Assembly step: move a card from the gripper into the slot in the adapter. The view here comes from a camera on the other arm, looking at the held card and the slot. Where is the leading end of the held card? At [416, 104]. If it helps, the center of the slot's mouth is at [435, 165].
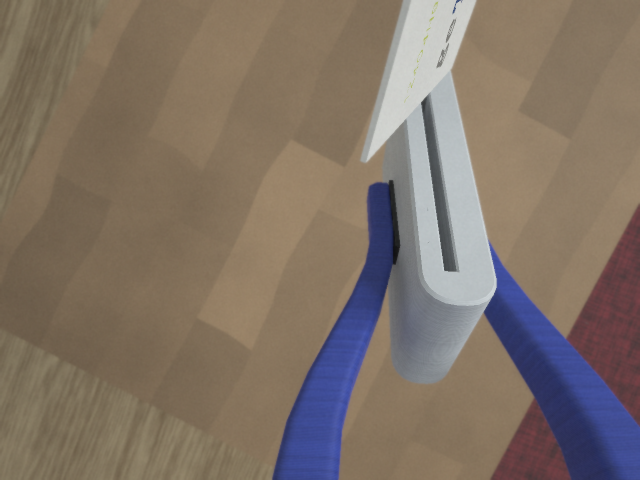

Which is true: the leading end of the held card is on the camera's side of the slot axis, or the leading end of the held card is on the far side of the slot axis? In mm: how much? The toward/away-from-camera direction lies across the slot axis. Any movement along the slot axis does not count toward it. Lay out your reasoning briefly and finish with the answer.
Leading end at [416, 104], slot at [435, 165]
Gap along the axis ≈ 17.9 mm
Pushed straight in, it lands at [401, 175]
Its miss has a component of 16.3 px towards the camera
Scale that way ≈ 3.14 px/mm
Offset = 16.3 / 3.14 = 5.2 mm
Final answer: 5.2 mm to the camera's side
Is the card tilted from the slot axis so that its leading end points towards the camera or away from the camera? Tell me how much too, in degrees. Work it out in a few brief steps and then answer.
Leading end at [416, 104]
10 mm back along its center line: [434, 50]
If it were straight, that would be at [426, 54]
The difference has a component of 7.4 px away from the camera
At about 3.13 px/mm, that's 7.4 / 3.13 = 2.4 mm
Its tail end leans asin(2.4 / 10) = 14° that way, so its leading end points towards the camera
Final answer: 14° towards
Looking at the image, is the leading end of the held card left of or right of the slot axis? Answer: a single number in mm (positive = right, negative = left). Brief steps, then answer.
Leading end at [416, 104], slot at [435, 165]
Gap along the axis ≈ 17.9 mm
Pushed straight in, it lands at [401, 175]
Its miss has a component of 30.9 px left
Scale that way ≈ 4.68 px/mm
Offset = 30.9 / 4.68 = 6.6 mm
Final answer: -6.6
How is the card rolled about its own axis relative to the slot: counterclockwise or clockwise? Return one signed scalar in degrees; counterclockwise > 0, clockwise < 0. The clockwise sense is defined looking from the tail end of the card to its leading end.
-24
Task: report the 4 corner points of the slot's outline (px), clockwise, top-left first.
[419, 91], [428, 92], [457, 269], [444, 269]
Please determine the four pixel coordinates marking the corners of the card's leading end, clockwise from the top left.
[446, 69], [450, 70], [368, 160], [363, 158]
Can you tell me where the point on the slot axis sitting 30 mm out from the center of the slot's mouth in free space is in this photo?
[473, 33]
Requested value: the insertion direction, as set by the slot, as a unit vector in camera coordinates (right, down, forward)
[-0.02, 0.62, 0.79]
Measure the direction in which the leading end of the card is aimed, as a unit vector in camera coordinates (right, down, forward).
[-0.18, 0.75, 0.64]
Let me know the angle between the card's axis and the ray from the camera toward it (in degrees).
69
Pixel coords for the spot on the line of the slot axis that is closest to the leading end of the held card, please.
[455, 95]
